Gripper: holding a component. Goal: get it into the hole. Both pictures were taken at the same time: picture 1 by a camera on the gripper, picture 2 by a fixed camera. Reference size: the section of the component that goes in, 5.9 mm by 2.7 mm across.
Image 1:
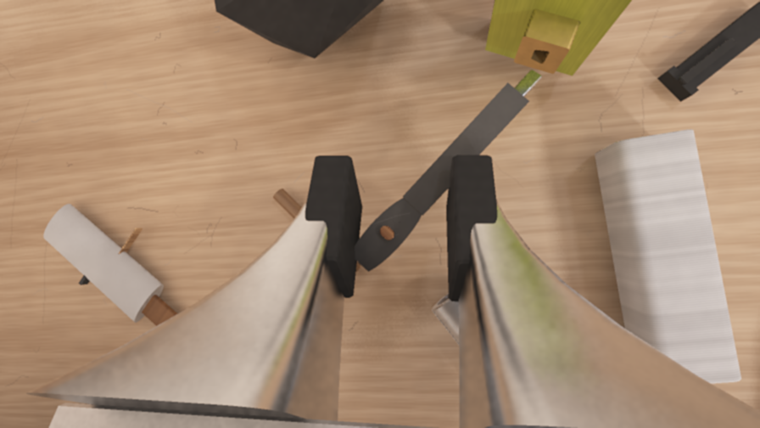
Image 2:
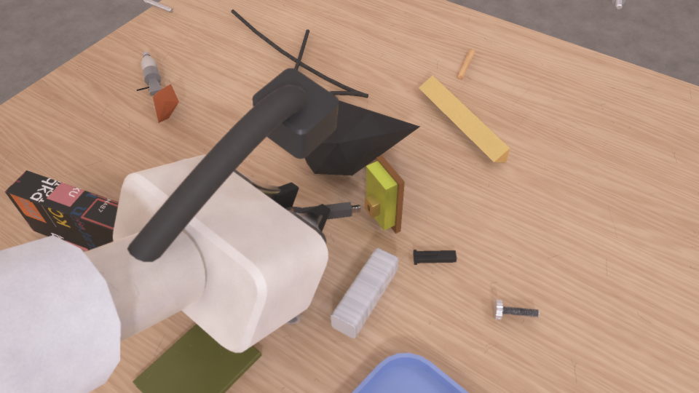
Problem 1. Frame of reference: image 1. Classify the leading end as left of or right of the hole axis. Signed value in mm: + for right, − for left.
+0.4
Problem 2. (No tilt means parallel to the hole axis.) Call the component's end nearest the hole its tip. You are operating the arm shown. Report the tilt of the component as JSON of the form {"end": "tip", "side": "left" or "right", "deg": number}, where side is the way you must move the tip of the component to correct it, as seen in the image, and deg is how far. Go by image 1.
{"end": "tip", "side": "left", "deg": 22}
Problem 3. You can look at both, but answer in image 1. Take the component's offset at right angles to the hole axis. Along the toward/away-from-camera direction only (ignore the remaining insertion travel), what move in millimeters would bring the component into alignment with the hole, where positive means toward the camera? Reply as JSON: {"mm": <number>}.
{"mm": -4.4}
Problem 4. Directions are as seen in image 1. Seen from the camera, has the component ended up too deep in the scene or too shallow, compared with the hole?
Too shallow
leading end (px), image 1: (533, 76)
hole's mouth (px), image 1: (539, 56)
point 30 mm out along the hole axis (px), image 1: (488, 186)
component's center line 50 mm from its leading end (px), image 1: (369, 253)
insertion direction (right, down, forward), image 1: [0.36, -0.93, -0.02]
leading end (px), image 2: (360, 208)
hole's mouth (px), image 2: (368, 207)
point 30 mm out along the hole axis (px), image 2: (328, 227)
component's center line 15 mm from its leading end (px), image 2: (337, 210)
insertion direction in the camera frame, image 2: [0.86, -0.40, 0.30]
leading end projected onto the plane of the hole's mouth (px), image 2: (368, 203)
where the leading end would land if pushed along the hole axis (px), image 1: (545, 47)
